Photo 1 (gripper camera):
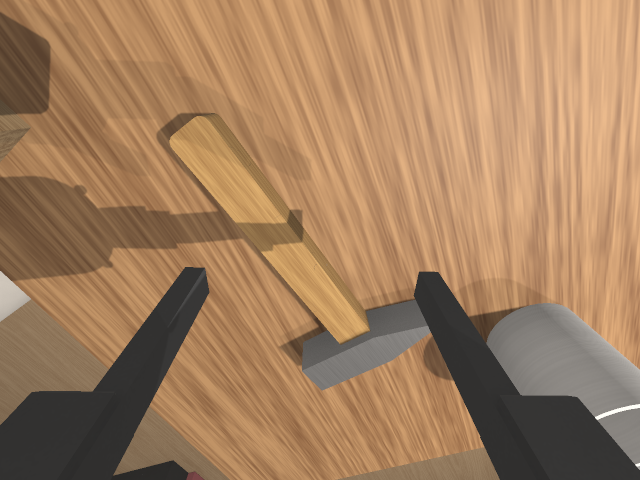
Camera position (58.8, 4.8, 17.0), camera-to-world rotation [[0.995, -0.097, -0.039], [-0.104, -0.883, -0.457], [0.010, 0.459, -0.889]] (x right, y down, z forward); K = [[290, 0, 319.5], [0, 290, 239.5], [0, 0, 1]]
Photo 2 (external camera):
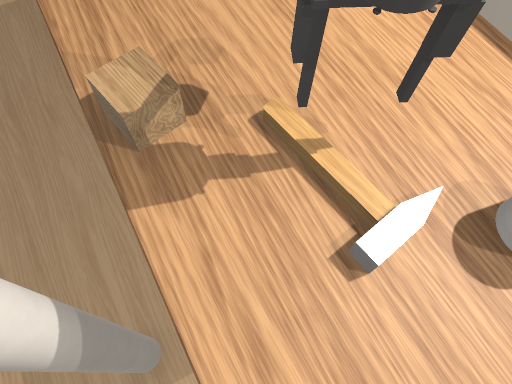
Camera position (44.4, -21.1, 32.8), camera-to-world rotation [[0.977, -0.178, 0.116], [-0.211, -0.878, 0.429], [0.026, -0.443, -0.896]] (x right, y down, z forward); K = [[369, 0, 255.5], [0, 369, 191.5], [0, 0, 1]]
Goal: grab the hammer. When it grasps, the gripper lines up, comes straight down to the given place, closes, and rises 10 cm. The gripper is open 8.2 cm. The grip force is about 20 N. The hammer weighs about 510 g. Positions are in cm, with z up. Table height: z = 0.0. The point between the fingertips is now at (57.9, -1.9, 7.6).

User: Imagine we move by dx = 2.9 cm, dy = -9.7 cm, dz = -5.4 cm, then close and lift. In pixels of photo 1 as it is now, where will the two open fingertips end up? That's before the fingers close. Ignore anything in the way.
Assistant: (311, 345) and (427, 346)

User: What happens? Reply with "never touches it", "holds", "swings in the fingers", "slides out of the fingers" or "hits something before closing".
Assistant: holds

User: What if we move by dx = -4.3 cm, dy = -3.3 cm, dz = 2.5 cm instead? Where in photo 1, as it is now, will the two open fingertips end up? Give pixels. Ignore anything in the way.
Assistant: (94, 404) and (316, 406)

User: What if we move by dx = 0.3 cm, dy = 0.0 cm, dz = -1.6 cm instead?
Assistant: (225, 257) and (410, 261)

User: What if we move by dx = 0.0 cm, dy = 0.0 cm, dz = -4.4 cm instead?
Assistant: (235, 231) and (390, 234)

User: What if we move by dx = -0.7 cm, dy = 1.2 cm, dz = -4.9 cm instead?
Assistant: (219, 208) and (375, 212)

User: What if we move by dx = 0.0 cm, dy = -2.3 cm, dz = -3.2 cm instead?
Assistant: (240, 280) and (395, 282)

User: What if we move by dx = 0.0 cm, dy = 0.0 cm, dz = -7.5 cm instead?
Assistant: (248, 209) and (379, 212)

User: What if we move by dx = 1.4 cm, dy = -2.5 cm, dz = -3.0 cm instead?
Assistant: (267, 283) and (423, 286)
